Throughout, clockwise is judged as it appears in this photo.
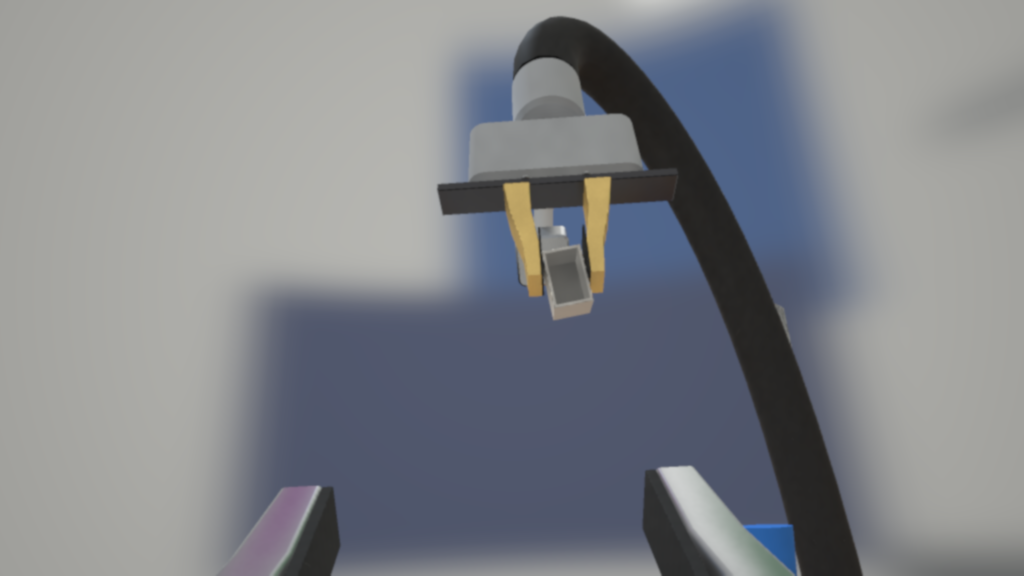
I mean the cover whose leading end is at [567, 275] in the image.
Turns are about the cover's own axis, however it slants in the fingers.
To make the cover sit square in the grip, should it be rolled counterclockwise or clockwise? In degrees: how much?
9 deg clockwise

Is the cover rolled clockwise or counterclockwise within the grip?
Counterclockwise
